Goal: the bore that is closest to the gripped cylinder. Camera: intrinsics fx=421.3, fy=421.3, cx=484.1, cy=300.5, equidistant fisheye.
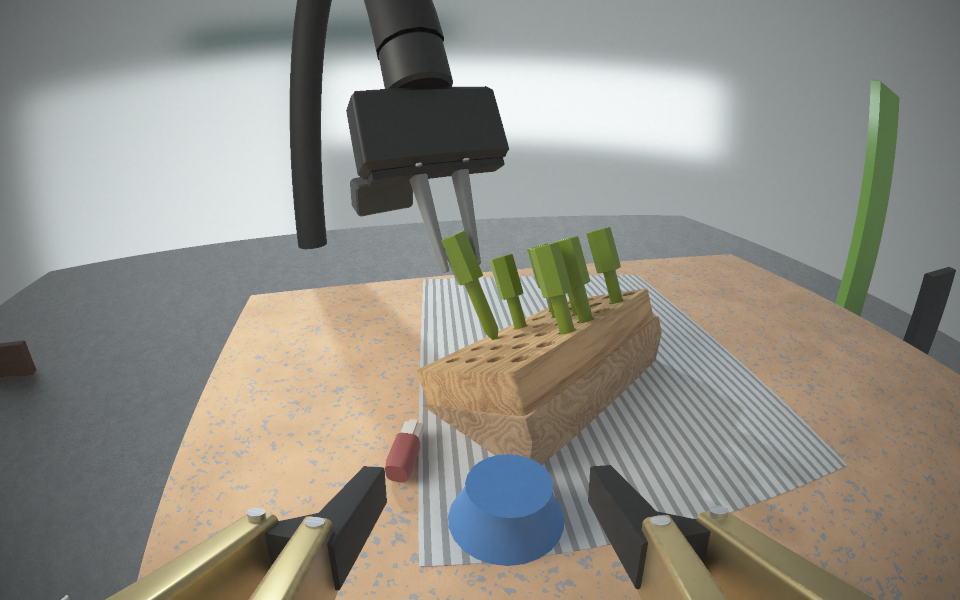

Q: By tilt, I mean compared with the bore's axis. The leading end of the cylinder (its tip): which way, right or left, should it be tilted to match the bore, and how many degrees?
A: Left, 6°
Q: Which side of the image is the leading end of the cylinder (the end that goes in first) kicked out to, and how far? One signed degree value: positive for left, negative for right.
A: -6°
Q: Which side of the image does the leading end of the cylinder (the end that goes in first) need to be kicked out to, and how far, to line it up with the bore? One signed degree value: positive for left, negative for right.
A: 6°
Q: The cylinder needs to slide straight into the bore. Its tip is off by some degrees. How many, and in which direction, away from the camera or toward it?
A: 6 degrees, away from the camera.
